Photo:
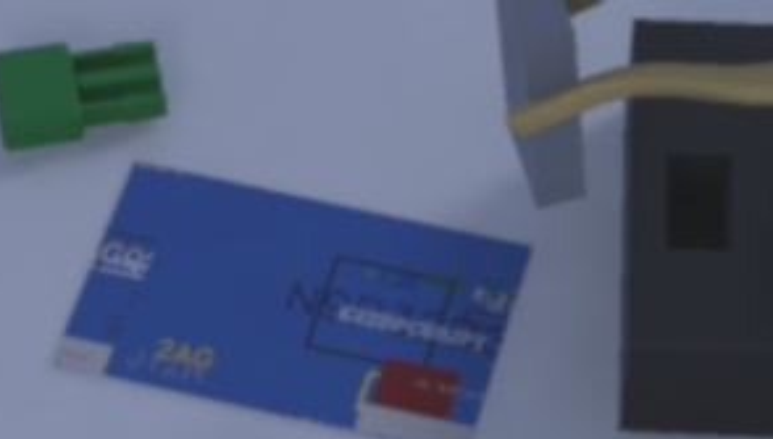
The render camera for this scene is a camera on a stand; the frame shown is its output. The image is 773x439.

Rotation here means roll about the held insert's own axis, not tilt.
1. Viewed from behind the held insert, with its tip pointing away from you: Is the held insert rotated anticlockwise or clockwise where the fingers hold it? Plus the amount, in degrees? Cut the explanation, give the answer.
anticlockwise, 17 deg
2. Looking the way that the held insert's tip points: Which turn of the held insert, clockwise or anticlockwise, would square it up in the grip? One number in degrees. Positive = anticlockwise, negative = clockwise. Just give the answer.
-17
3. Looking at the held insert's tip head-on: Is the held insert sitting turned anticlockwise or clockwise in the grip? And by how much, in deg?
clockwise, 17 deg
